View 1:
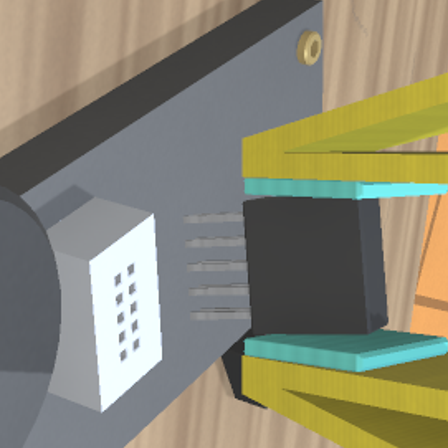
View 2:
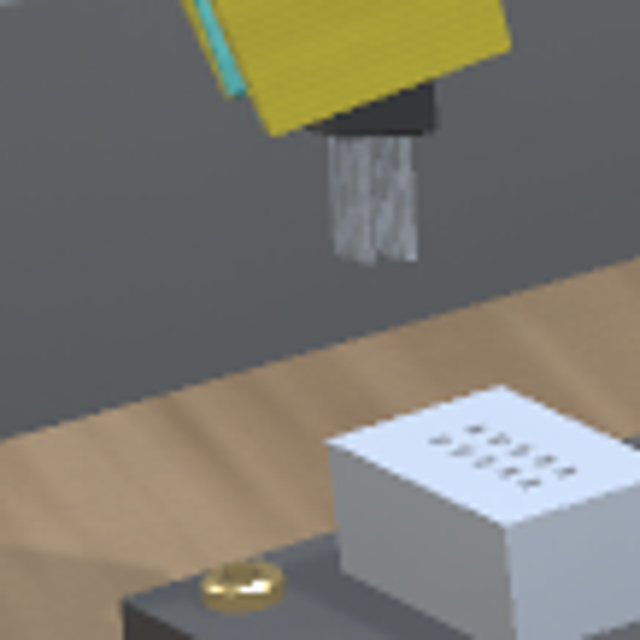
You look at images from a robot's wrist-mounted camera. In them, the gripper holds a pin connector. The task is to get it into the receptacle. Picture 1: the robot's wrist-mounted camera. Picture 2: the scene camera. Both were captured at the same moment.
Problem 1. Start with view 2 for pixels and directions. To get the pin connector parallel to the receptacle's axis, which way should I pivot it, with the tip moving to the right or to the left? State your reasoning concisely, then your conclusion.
Tip at (375, 257)
10 mm back along its center line: (366, 89)
If it were straight, that would be at (357, 98)
The difference has a component of 9.3 px to the right
At about 16.77 px/mm, that's 9.3 / 16.77 = 0.6 mm
Its back end leans asin(0.6 / 10) = 3° that way, so its tip points to the left
Answer: right
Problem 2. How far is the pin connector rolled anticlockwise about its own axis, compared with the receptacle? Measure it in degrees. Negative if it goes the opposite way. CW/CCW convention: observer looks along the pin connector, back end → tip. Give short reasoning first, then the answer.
Across its tip, its midline runs from (347, 258) to (402, 255)
Matched to the receptacle, that would run from (351, 259) to (398, 255)
So it's rolled about 21° clockwise
Answer: -21
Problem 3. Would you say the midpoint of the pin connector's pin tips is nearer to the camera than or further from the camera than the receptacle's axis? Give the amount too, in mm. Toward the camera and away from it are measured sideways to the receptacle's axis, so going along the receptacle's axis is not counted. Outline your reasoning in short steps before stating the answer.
View 2: tip at (375, 257), receptacle at (502, 454)
View 1: tip at (193, 266), receptacle at (127, 312)
Let g be the gap along the axis, d the offset away from view 2's camera, and s the offset to the right in view 2
s ≈ -6.3 mm
In view 2 it looks 12.5 mm out along the axis: 0.94 g + 0.35 d = 12.5
In view 1 it looks -6.9 mm across the axis (down is positive): -0.99 d - 0.15 s = -6.9
Solving: g = 10.3 mm, d = 7.9 mm
Answer: further, 7.9 mm
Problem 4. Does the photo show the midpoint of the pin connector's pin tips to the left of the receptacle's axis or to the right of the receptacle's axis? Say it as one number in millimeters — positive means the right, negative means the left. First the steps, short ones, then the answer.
Tip at (375, 257), receptacle at (502, 454)
Gap along the axis ≈ 10.4 mm
Pushed straight in, it lands at (392, 419)
Its miss has a component of 104.9 px to the left
Scale that way ≈ 16.67 px/mm
Offset = 104.9 / 16.67 = 6.3 mm
Answer: -6.3
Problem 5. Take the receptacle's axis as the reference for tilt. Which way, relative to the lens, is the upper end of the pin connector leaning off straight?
Away from the lens
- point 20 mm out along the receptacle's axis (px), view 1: (280, 363)
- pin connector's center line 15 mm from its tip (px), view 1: (326, 262)
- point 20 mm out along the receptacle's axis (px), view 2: (468, 136)
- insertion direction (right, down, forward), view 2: [0.06, 0.91, 0.40]
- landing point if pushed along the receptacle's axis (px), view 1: (114, 242)
